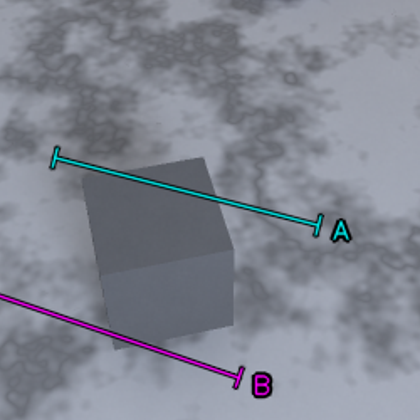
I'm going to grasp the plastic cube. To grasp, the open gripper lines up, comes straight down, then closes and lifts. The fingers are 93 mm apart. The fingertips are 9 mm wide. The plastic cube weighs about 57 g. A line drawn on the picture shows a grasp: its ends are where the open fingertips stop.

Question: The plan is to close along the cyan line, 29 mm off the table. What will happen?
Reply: It slips out as the fingers close.
